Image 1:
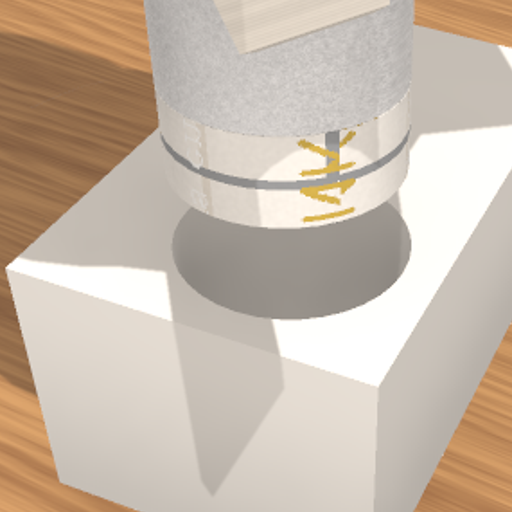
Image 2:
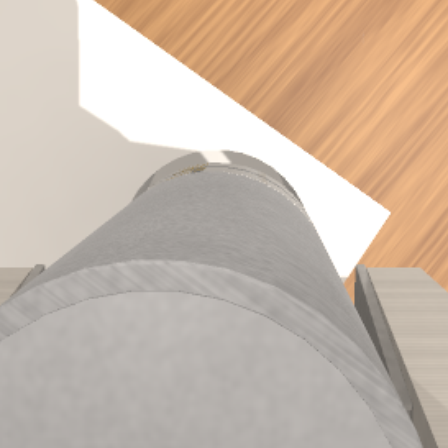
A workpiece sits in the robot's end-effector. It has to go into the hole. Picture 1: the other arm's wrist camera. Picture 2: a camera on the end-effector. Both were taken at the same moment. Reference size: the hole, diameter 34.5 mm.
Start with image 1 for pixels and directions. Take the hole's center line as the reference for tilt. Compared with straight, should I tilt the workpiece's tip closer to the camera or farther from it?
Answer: Farther from the camera.
